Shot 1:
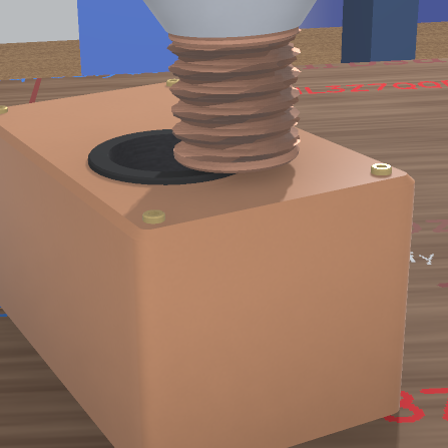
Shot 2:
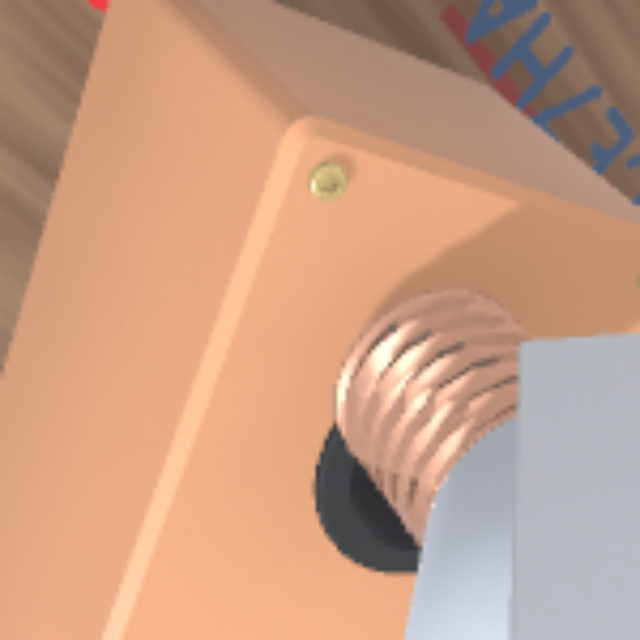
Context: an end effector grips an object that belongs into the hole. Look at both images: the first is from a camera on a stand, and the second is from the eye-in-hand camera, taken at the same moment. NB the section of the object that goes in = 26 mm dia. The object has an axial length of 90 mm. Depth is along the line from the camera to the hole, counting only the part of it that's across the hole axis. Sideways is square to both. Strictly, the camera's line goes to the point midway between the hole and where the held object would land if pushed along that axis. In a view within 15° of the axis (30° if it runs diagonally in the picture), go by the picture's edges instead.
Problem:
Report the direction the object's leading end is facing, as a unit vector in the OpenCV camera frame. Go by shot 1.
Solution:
[0.07, 0.94, 0.35]
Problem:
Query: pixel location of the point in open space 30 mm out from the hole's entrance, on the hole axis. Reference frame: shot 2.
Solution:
(562, 604)
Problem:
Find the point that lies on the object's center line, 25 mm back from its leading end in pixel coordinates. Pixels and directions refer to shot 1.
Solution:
(233, 31)
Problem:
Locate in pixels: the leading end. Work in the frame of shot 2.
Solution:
(426, 377)
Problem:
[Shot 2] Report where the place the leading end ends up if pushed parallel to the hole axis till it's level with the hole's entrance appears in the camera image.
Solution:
(424, 375)
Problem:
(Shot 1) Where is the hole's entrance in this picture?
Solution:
(170, 151)
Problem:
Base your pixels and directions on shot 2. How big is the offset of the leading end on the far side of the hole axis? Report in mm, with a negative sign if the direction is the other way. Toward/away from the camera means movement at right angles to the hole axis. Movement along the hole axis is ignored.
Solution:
-13.5
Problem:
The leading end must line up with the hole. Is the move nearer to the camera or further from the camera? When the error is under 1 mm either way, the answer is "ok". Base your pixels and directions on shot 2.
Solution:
further
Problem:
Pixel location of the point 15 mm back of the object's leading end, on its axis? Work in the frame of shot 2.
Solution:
(484, 447)
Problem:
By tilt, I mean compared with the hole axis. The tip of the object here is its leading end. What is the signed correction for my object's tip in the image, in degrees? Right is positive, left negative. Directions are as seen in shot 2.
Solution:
-2°
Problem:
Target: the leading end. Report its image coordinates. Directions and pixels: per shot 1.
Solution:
(236, 156)
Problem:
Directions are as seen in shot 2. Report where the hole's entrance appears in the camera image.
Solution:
(443, 466)
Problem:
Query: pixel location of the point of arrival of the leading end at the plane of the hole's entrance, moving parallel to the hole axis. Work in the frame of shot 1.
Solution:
(236, 159)
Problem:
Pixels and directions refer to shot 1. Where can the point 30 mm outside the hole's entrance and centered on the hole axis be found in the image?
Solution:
(166, 6)
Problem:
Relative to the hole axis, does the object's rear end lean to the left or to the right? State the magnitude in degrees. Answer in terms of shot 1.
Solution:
left, 1 deg
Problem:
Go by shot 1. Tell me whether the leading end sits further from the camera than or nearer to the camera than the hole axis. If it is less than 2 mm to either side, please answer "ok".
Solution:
nearer
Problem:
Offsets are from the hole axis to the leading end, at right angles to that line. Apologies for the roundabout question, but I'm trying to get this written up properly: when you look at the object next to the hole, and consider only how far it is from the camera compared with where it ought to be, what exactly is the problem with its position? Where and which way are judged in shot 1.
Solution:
It's too close to the camera
